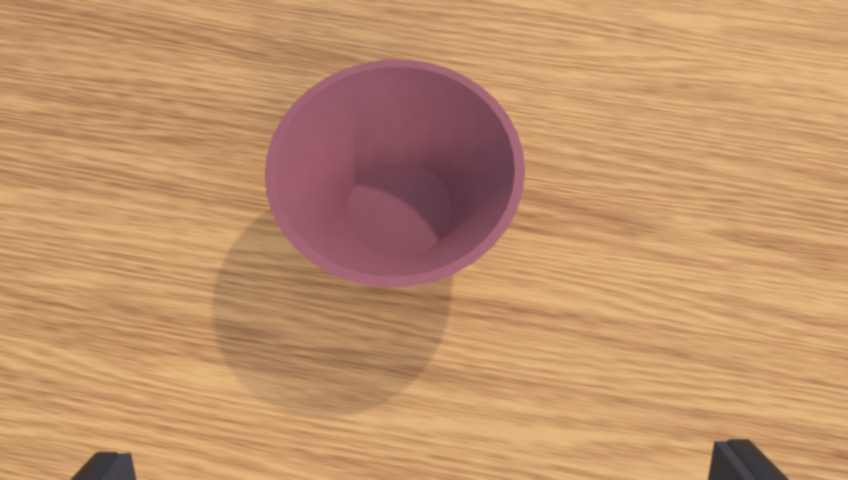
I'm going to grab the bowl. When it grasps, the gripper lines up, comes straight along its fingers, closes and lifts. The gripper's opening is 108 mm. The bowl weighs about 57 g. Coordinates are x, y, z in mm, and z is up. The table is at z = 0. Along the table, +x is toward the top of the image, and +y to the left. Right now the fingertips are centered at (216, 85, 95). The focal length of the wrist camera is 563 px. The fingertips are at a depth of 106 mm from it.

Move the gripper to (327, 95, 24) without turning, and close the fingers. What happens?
It's held firmly, and lifts cleanly.

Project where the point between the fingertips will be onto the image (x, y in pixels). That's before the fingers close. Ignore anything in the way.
(396, 153)

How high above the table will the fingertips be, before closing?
24 mm

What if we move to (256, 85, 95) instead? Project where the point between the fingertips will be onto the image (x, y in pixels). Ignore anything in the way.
(424, 268)

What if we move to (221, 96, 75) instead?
(373, 444)

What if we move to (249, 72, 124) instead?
(503, 248)
